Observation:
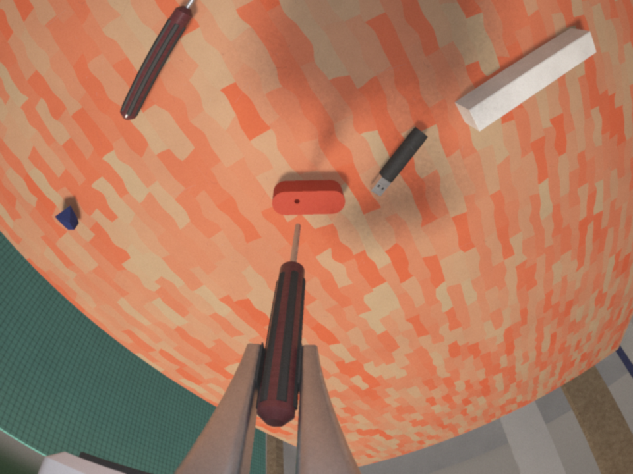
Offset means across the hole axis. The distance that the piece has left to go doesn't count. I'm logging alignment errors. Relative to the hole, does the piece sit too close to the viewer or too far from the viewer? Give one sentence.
It sits too far from the viewer.
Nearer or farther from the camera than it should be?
farther
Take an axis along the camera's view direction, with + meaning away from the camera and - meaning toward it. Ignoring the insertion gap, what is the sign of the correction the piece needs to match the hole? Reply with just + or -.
-
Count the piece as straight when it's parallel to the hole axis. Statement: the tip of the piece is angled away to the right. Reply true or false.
true
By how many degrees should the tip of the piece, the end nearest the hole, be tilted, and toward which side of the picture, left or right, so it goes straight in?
5° to the left
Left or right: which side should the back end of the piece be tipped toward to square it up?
Right
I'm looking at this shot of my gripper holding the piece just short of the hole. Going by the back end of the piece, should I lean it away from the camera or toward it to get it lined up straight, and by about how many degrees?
Away from the camera, 3°
